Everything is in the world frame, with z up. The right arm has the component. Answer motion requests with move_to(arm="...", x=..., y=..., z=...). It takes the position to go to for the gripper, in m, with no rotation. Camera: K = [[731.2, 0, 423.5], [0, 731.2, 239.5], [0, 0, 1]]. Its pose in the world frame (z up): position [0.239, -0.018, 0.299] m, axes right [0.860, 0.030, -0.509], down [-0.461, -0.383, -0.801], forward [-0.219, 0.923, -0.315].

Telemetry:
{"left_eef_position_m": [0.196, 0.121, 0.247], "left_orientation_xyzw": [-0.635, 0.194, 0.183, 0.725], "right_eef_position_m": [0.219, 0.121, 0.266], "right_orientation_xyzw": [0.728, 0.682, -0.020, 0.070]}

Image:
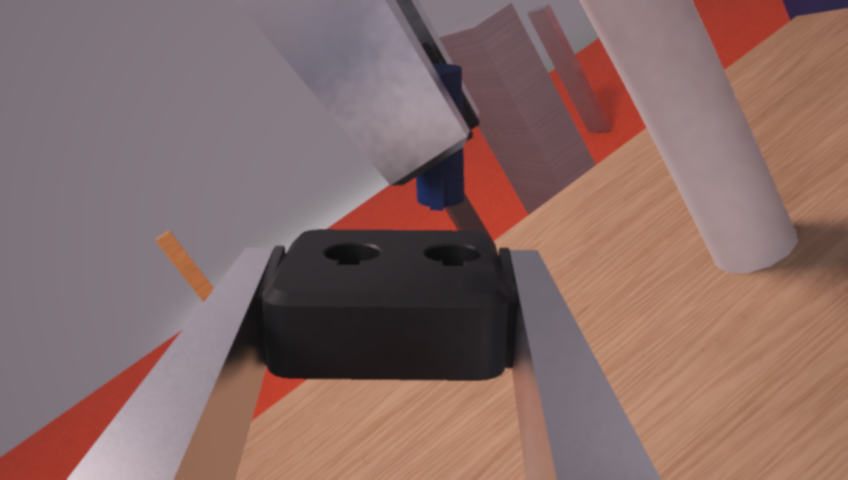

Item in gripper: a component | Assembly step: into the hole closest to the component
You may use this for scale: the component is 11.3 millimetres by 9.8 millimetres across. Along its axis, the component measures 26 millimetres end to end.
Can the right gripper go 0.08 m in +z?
move_to(arm="right", x=0.219, y=0.121, z=0.346)
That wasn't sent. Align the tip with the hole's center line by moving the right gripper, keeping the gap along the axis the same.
move_to(arm="right", x=0.221, y=0.116, z=0.265)
